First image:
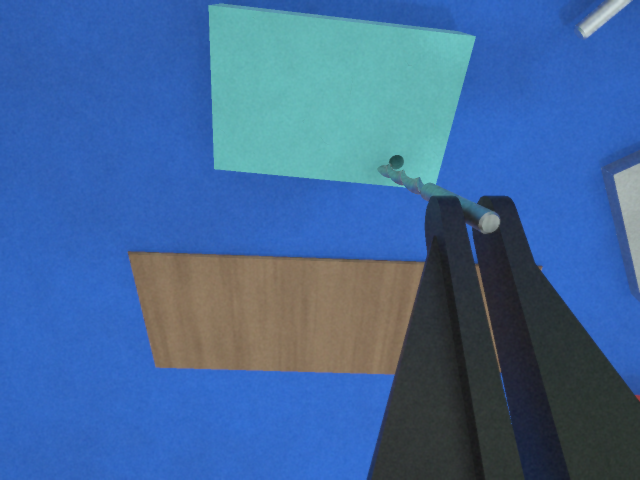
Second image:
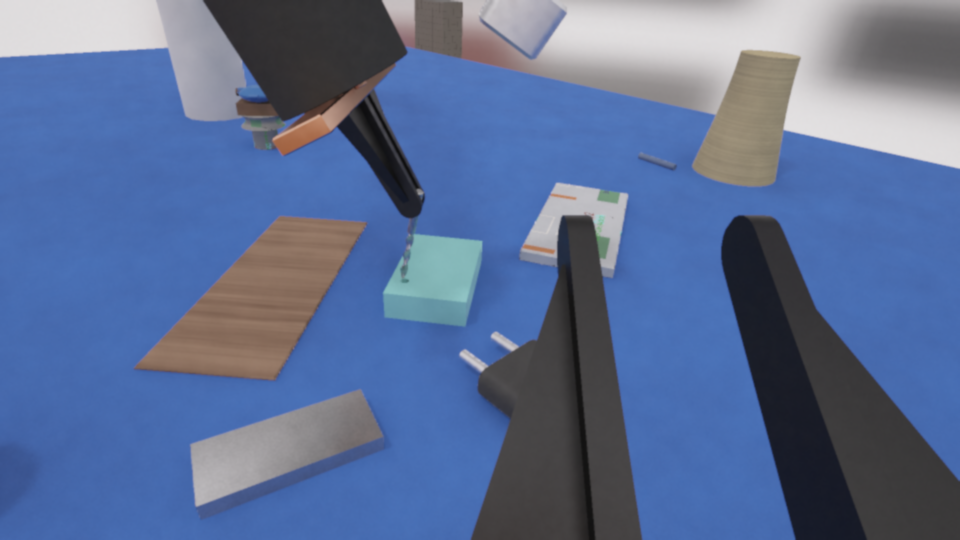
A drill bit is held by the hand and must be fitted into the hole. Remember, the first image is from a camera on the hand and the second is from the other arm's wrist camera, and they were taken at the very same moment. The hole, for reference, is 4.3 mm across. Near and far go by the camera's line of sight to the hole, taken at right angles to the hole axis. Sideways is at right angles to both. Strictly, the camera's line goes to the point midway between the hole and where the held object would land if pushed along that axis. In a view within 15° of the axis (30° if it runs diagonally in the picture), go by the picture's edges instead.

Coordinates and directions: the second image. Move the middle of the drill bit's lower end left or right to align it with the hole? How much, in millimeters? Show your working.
Leading end at (402, 276), hole at (404, 280)
Gap along the axis ≈ 0.6 mm
Pushed straight in, it lands at (402, 277)
Its miss has a component of 1.8 px left
Scale that way ≈ 2.02 px/mm
Offset = 1.8 / 2.02 = 0.9 mm
So: 0.9 mm right
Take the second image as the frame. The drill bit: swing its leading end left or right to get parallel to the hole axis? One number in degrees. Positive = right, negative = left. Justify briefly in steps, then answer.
Leading end at (402, 276)
50 mm back along its center line: (418, 195)
If it were straight, that would be at (399, 182)
The difference has a component of 18.4 px right
At about 2.27 px/mm, that's 18.4 / 2.27 = 8.1 mm
Its tail end leans asin(8.1 / 50) = 9° that way, so its leading end points left
So: 9
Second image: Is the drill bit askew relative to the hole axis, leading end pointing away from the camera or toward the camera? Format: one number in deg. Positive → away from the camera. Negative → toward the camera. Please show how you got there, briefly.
If it were straight, the drill bit would be seen about 58° from end-on
It's seen about 46° from end-on
Its tail end leans 58 - 46 = 12° toward the camera, so its leading end points away from the camera
So: 12
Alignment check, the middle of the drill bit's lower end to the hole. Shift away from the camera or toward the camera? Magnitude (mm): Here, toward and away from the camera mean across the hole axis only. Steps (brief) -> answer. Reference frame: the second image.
The second image: leading end at (402, 276), hole at (404, 280)
The first image: leading end at (383, 168), hole at (396, 162)
Let g be the gap along the axis, d the offset away from the second image's camera, and s the offset to the right in the second image
s ≈ -0.9 mm
In the second image it looks 2.5 mm out along the axis: 0.85 g + 0.53 d = 2.5
In the first image it looks -3.8 mm across the axis (right is positive): -0.95 d + 0.31 s = -3.8
Solving: g = 0.6 mm, d = 3.7 mm
So: 3.7 mm toward
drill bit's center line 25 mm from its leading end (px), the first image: (420, 187)
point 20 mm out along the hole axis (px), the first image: (409, 192)
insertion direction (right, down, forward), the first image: [0.00, -0.52, 0.85]
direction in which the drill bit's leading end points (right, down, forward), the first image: [-0.19, -0.33, 0.92]
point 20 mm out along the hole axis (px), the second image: (403, 245)
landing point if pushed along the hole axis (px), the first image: (383, 167)
